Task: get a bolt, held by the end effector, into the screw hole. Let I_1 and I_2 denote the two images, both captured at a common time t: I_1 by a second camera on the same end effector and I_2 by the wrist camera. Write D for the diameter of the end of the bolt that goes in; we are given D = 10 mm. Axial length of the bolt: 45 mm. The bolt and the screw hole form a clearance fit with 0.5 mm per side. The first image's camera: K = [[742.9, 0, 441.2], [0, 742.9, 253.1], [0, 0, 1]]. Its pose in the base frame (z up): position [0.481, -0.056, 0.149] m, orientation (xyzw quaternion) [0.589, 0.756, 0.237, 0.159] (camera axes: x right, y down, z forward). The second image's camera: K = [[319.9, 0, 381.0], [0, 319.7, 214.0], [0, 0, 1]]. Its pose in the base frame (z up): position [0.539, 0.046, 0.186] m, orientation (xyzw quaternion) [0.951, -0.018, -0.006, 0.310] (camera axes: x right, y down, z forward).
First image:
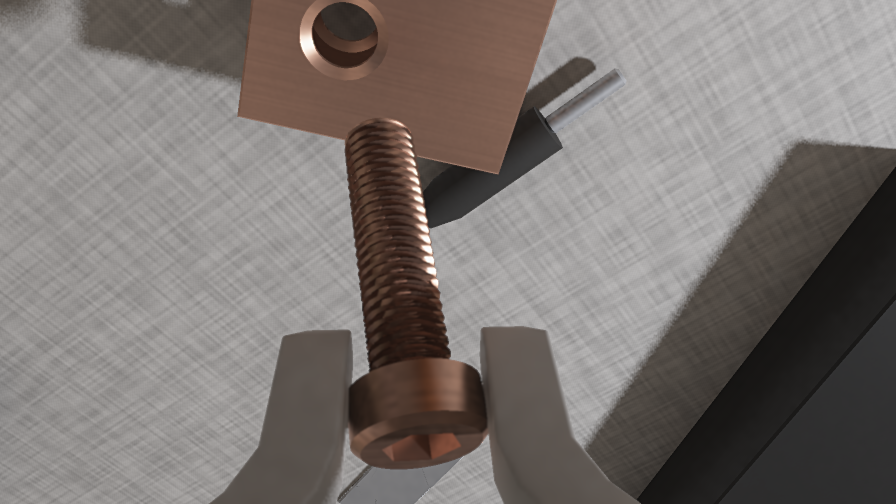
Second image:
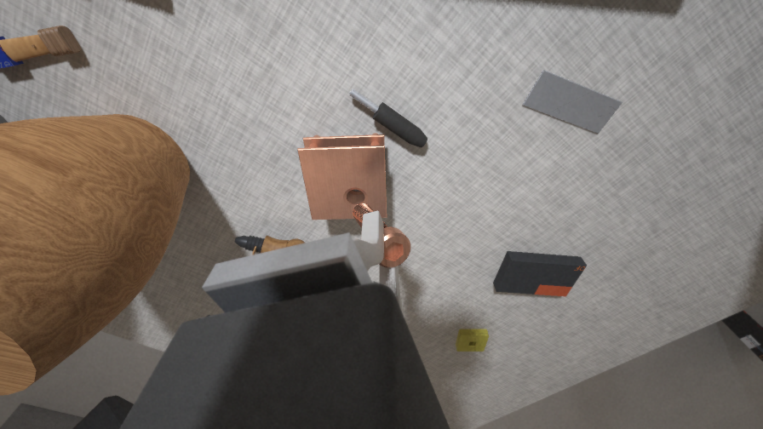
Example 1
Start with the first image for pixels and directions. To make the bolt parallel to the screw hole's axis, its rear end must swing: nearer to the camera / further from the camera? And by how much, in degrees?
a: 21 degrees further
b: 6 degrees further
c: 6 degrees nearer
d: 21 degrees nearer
d
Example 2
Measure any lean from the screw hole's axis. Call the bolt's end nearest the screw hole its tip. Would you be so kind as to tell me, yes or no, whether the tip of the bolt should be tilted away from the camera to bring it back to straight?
Yes
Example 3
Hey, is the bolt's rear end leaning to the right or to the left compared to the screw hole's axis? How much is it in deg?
Right, 11 degrees
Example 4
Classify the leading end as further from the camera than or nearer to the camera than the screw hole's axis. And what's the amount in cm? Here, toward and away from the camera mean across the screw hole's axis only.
Further, 0.58 cm
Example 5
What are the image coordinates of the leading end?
x=378, y=140
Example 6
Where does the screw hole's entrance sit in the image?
x=344, y=37
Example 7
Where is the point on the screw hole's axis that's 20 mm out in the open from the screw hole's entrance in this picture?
x=334, y=80
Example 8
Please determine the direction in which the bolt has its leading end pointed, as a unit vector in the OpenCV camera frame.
[-0.15, -0.82, 0.55]
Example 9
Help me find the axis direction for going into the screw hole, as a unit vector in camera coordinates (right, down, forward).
[-0.04, -0.55, 0.84]
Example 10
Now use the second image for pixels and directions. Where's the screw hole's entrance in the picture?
x=355, y=198
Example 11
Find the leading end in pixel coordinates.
x=361, y=211
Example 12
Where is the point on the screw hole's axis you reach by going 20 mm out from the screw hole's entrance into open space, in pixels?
x=353, y=218
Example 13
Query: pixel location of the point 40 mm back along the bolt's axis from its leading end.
x=389, y=246
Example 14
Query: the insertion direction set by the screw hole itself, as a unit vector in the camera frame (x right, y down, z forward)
[0.00, -0.59, 0.81]
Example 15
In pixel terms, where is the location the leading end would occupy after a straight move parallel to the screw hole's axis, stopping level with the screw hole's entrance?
x=363, y=186
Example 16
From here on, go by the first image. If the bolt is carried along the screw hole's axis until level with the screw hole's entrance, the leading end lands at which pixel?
x=383, y=79
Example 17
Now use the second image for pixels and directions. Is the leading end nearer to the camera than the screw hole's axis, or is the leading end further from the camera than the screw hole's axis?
Nearer
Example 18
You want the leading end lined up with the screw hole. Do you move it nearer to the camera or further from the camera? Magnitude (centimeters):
Further, 0.84 cm
